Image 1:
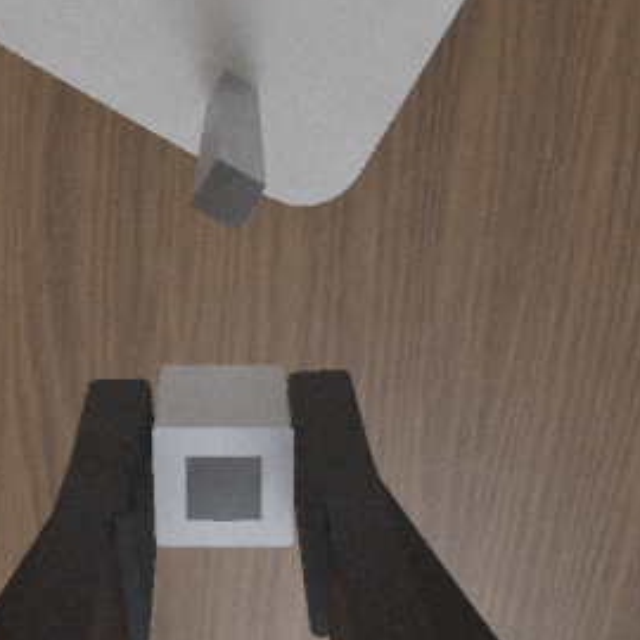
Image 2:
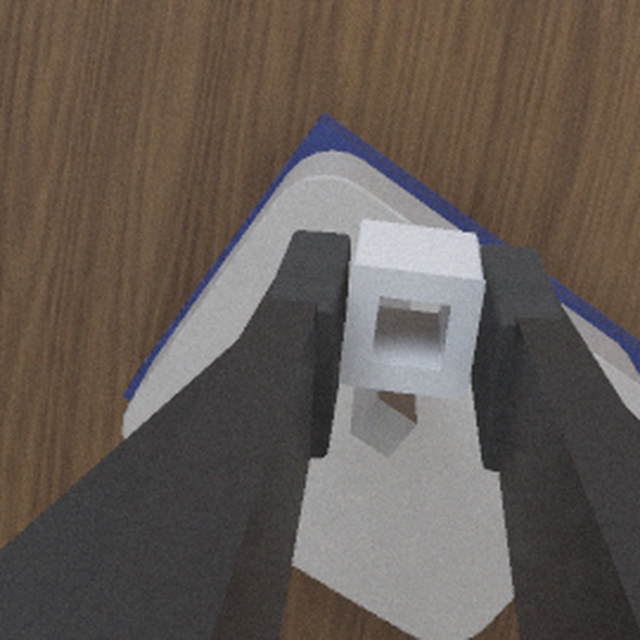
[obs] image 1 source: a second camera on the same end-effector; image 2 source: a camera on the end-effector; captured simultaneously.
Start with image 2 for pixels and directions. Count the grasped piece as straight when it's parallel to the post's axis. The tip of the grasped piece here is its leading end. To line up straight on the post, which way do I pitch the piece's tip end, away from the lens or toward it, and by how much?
Away from the lens, 2°
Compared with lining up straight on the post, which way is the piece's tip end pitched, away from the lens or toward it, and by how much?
Toward the lens, 2°
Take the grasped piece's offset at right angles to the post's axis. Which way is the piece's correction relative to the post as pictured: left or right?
Left
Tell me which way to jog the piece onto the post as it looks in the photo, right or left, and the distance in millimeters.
Left, 3.7 millimeters
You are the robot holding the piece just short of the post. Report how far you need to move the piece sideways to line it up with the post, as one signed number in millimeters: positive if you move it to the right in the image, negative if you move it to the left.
-3.7 mm
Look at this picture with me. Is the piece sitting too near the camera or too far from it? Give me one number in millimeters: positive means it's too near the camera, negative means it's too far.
+23.4 mm
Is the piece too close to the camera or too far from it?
Too close
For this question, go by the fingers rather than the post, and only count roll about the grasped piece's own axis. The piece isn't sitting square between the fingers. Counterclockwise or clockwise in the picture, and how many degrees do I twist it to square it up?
Counterclockwise, 3°
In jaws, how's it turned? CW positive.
+3°
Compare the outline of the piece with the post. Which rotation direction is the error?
Counterclockwise
